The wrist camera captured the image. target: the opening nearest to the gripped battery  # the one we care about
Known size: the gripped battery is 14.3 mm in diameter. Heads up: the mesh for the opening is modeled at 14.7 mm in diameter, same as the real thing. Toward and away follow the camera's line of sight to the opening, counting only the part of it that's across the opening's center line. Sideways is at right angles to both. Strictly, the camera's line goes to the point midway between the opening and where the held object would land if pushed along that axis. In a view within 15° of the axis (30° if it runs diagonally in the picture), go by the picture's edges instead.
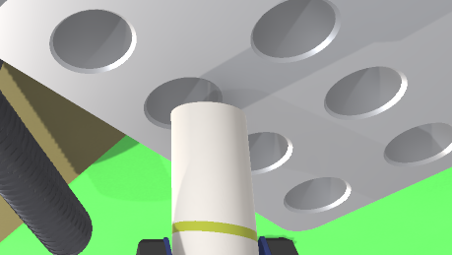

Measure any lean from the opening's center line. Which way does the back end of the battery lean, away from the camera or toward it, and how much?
Away from the camera, 15 degrees.
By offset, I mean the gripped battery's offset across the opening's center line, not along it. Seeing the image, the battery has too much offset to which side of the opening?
The right
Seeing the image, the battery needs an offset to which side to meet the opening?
The left
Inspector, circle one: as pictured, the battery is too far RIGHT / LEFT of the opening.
Right
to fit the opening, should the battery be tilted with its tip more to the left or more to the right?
left
